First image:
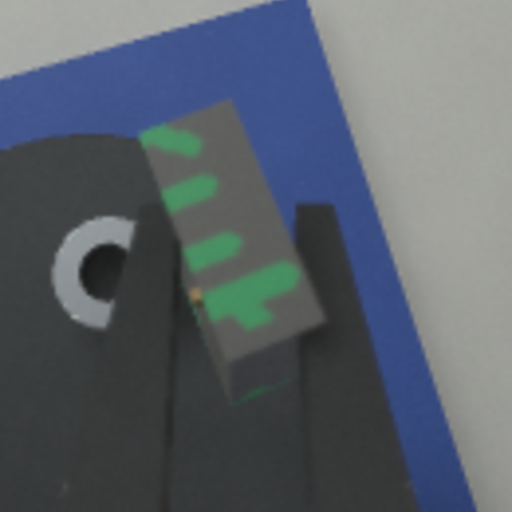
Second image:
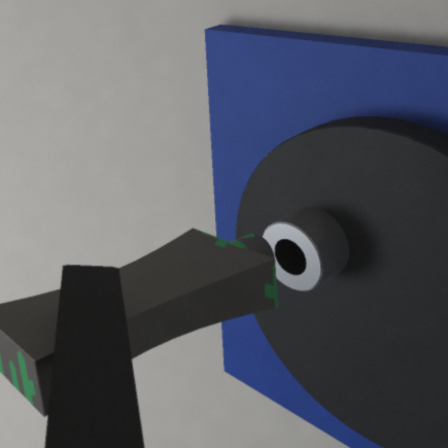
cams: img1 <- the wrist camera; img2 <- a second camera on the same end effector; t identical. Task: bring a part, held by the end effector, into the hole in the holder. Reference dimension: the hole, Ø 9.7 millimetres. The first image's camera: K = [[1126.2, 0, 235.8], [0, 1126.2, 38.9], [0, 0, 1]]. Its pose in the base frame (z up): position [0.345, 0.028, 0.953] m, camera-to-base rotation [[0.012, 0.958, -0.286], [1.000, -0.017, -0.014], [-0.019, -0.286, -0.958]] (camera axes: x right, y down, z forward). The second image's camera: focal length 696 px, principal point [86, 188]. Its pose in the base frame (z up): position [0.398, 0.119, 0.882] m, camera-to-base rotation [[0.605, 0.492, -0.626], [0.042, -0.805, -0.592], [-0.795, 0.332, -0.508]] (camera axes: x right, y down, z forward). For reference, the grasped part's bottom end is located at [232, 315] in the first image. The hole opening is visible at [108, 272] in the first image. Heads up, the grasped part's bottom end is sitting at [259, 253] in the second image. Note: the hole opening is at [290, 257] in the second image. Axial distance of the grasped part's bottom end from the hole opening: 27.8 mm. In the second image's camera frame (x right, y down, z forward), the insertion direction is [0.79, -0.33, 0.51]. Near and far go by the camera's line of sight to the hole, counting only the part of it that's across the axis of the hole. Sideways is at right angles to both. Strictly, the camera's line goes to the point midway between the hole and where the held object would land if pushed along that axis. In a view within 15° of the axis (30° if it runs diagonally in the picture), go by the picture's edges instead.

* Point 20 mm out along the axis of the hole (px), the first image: [91, 260]
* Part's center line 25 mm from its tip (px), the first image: [231, 284]
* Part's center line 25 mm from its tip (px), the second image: [162, 294]
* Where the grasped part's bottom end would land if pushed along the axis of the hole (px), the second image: [341, 207]
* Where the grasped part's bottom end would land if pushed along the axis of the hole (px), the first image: [235, 324]
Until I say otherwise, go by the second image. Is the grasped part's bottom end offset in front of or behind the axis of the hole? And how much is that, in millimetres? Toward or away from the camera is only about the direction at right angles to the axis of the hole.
23.1 mm in front
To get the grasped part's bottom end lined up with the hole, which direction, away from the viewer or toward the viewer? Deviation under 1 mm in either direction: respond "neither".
Away
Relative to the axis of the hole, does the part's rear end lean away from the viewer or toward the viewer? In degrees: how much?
2° away
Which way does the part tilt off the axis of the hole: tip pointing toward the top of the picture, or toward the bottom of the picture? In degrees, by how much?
5° down
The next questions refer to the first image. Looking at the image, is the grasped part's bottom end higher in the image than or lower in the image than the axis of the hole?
Lower
